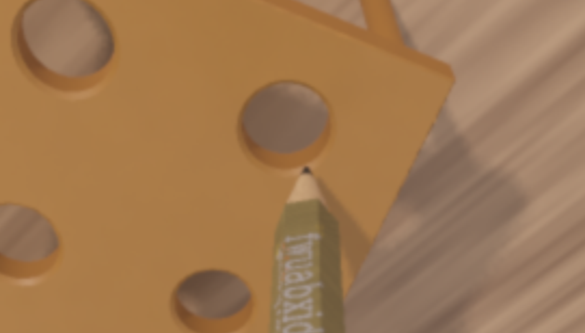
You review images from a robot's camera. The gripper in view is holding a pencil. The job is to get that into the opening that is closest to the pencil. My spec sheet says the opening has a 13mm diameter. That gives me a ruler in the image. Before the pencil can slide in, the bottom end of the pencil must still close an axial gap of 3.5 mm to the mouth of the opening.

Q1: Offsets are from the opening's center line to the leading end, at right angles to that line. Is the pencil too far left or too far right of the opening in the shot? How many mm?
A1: Right, 2.3 mm
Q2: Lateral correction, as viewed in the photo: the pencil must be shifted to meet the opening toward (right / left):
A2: Left
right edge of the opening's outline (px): [331, 124]
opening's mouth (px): [286, 130]
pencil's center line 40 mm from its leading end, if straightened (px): [325, 326]
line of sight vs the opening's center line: 25°
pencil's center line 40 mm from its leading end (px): [306, 299]
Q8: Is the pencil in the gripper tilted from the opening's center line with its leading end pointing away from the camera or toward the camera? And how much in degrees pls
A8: away, 6°
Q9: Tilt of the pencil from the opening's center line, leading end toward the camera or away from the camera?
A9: away
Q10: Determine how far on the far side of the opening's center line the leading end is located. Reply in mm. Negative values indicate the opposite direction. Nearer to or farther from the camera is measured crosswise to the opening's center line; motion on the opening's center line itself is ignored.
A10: 4.6
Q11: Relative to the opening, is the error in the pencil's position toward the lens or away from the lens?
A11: Away from the lens
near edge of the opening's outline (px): [281, 85]
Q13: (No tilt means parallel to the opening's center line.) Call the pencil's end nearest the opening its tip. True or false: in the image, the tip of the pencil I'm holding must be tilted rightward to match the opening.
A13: False
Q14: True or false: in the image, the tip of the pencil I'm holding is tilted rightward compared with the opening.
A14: True
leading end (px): [306, 168]
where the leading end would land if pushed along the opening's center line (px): [305, 157]
